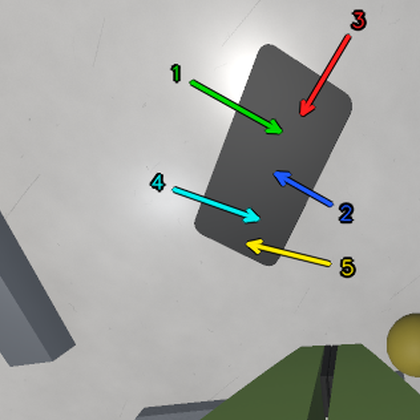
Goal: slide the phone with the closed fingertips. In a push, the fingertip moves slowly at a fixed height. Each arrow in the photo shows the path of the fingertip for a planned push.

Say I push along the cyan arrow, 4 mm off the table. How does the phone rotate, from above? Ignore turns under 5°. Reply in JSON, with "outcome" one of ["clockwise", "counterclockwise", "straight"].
{"outcome": "counterclockwise"}
